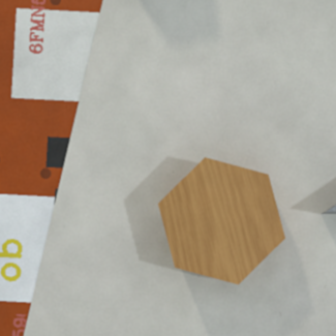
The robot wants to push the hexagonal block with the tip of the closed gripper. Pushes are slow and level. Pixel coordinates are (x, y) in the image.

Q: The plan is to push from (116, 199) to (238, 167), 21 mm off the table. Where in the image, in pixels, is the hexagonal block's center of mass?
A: (222, 222)

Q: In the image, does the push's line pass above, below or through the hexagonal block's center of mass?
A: Above it

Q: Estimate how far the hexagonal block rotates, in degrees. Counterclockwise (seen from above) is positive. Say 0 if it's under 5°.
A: -45
